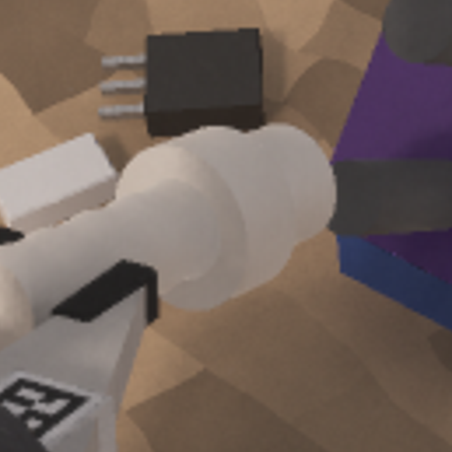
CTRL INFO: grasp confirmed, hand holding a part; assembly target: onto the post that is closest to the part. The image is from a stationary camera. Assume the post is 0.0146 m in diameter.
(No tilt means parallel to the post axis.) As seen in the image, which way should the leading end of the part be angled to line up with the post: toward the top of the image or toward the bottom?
bottom

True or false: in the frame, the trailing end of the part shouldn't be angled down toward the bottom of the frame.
True

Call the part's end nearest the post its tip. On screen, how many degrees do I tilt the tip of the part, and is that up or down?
14.2°, down

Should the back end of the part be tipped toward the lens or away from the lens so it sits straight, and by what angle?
Toward the lens, 10.1°

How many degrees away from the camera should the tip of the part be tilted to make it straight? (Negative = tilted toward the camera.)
10.1°

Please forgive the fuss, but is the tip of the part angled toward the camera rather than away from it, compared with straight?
Yes

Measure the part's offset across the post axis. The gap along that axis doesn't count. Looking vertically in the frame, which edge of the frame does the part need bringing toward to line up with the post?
The bottom edge

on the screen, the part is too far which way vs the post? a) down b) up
b
